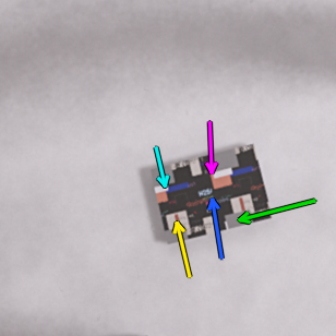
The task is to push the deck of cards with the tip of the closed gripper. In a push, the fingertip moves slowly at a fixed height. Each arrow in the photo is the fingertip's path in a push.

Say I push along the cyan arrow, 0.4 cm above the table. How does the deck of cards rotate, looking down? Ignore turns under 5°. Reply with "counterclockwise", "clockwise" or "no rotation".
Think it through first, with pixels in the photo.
The push goes from [156, 147] to [165, 186].
In the photo, it goes mostly down.
The center of mass is at [211, 193].
The push's line passes left of the center of mass.
Pushing down, left of the center of mass, turns it counterclockwise.
Answer: counterclockwise
